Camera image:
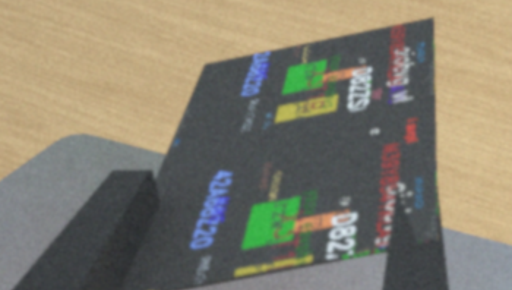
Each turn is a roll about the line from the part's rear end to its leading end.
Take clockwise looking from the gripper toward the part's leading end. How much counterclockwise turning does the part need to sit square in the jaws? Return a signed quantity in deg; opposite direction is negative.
-11
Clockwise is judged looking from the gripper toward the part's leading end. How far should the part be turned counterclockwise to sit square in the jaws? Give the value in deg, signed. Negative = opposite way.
-11
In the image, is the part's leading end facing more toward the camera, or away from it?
Away
